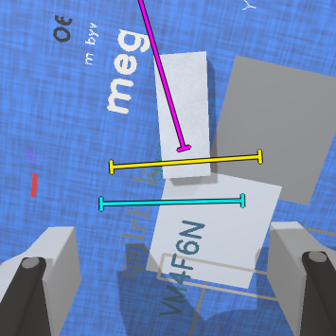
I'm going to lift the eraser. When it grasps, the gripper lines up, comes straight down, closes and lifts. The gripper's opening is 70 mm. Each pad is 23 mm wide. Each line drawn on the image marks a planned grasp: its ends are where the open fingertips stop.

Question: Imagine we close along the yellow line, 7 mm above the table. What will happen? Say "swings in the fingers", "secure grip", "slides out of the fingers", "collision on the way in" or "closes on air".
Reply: secure grip
